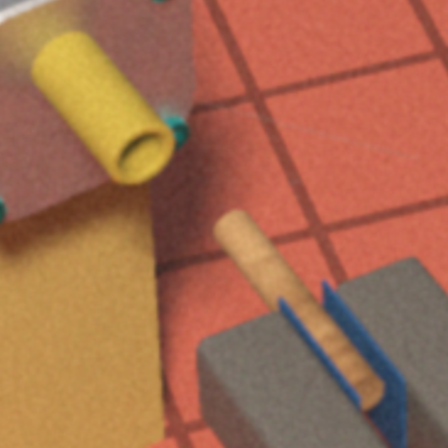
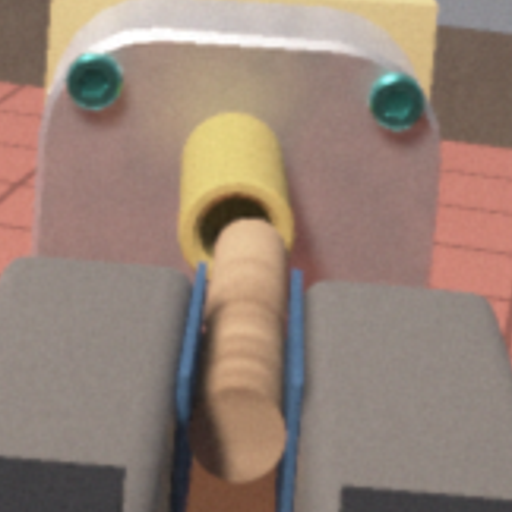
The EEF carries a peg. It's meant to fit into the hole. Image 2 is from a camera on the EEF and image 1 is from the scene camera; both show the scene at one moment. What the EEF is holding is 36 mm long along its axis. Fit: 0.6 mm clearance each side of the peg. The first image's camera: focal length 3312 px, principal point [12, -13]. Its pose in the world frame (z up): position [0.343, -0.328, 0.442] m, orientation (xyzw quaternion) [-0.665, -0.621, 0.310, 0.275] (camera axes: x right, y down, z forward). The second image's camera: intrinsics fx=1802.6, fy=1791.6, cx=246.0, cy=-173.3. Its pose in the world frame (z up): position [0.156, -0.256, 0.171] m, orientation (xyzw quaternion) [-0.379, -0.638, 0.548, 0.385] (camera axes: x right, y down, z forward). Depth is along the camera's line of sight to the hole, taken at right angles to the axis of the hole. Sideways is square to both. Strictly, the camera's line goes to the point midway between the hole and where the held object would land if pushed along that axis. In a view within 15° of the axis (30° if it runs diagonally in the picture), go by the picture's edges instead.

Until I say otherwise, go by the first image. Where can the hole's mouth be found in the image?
[143, 155]
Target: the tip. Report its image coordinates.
[232, 227]
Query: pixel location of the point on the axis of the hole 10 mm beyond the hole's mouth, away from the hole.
[178, 198]
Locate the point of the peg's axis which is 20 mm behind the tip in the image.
[304, 318]
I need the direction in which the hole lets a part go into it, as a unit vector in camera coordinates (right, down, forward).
[-0.47, -0.56, 0.69]
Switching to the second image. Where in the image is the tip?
[251, 254]
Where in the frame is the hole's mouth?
[236, 235]
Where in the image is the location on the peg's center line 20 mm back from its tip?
[244, 342]
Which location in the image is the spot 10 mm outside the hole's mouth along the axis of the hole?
[238, 272]
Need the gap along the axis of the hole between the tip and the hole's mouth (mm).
24.6
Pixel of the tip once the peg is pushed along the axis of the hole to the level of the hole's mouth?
[244, 164]
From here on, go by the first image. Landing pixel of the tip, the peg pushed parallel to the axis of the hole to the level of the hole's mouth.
[141, 120]
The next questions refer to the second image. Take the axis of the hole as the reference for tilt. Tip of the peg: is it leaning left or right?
Right.
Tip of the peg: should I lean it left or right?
Left.
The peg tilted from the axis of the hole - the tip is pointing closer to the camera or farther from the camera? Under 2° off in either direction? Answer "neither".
Farther
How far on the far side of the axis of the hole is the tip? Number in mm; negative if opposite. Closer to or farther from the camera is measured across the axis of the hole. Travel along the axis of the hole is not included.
-6.7
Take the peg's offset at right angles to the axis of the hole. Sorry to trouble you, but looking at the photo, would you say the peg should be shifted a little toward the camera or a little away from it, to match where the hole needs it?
away
